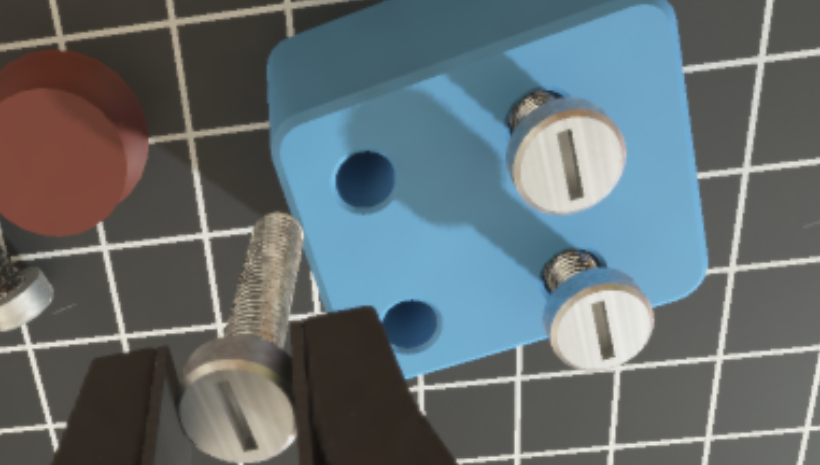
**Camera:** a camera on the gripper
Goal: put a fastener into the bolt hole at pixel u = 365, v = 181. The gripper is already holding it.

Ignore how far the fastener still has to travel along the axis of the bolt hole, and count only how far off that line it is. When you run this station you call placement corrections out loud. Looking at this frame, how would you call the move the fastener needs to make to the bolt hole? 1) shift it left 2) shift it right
2

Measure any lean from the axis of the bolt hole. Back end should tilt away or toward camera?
toward

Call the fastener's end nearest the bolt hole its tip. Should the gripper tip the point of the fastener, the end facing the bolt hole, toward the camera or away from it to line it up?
Away from it

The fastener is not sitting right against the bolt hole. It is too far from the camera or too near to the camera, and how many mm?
Too far from the camera, by 1 mm.

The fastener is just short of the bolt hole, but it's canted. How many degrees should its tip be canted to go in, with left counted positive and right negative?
+8°

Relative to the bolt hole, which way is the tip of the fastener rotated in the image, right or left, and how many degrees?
Right, 8 degrees

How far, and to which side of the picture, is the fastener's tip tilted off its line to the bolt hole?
8° to the right
